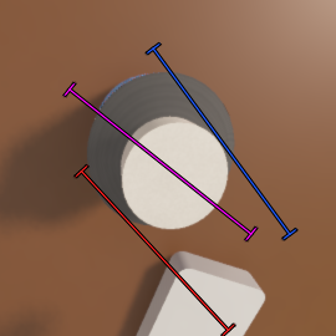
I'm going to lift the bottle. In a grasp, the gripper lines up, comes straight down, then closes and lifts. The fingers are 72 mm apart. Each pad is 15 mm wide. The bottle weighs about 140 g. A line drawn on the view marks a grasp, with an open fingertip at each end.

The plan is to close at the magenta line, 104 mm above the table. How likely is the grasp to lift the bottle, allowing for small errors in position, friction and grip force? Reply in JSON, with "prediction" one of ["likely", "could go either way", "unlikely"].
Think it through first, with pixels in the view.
Open fingertips: (69, 89) and (251, 233)
Way in: clear.
The fingers overlap it by 16 mm from their tips.
Width at the pads: 27 mm
Once gripped, the pads press on it head-on.
Weight: about 140 g
Center of mass: (151, 142), 1 mm horizontally from the middle of where it's gripped
The pads can hold that.
Answer: {"prediction": "likely"}
